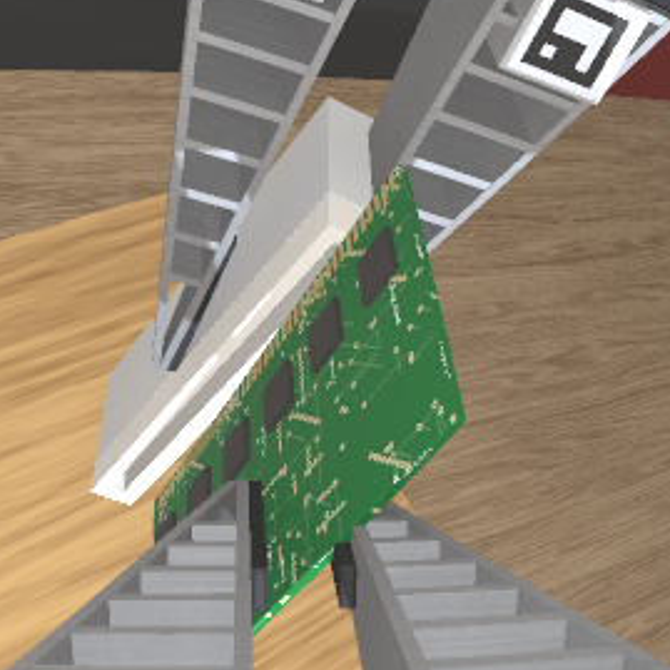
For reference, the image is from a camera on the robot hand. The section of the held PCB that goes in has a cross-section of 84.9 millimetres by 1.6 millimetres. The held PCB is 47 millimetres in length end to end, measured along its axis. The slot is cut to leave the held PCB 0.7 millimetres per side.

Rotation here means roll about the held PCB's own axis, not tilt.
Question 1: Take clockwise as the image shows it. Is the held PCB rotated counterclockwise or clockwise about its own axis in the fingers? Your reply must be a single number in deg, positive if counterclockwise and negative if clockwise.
-27.5

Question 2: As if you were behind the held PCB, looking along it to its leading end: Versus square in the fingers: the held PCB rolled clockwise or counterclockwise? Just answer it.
clockwise

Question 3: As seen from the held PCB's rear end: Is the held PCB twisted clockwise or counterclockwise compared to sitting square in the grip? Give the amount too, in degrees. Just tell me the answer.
27.5° clockwise

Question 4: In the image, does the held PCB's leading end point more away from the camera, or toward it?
away

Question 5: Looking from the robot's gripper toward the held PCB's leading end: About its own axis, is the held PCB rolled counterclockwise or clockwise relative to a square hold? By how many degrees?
27.5° clockwise
